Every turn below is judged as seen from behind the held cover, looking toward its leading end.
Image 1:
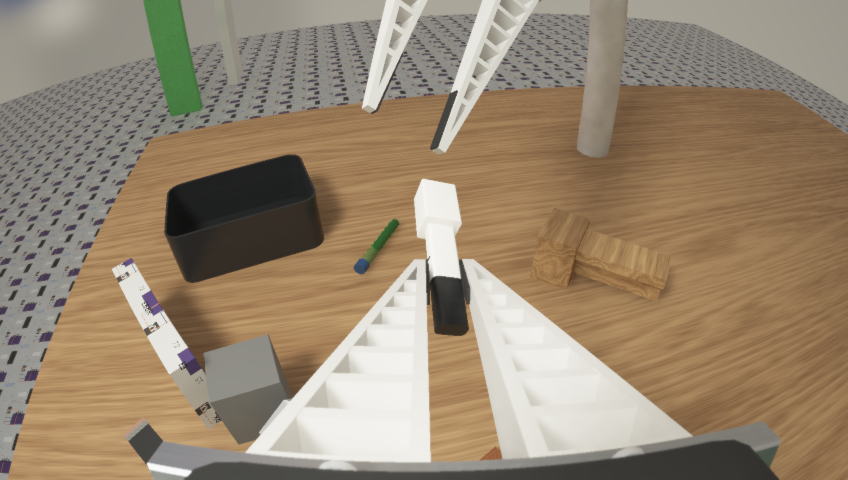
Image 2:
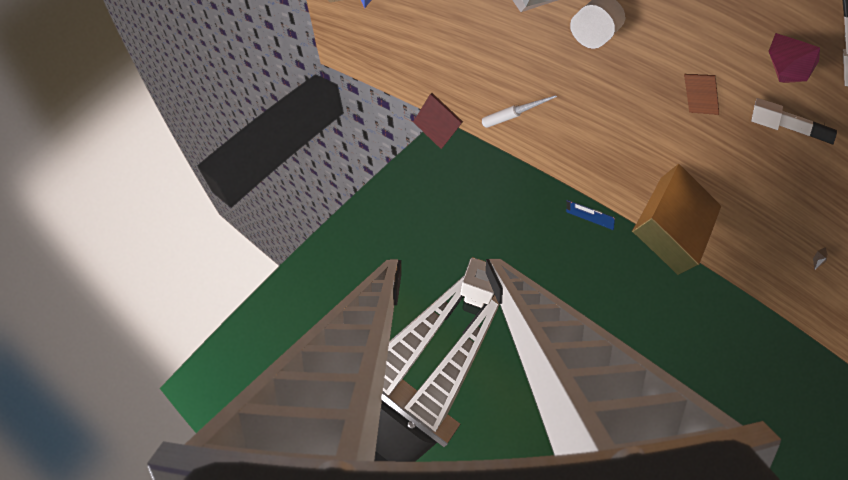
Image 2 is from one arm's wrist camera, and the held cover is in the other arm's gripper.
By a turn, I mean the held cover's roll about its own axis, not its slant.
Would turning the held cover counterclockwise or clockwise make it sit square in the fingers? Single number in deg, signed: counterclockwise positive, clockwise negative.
17
